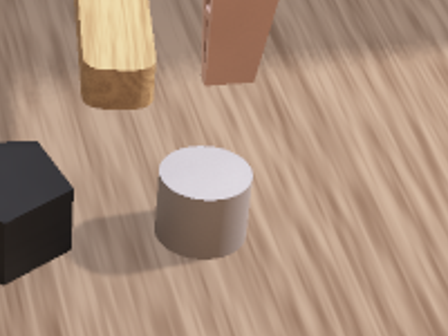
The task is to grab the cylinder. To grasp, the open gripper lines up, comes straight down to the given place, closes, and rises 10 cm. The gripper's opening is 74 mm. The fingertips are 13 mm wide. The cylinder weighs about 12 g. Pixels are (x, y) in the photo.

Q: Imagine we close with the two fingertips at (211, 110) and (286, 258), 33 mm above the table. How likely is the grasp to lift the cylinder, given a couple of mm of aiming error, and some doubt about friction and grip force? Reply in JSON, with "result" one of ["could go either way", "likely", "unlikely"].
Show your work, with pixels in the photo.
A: Way in: clear.
Between the pads: nothing. They close 11 mm short of it.
Answer: {"result": "unlikely"}
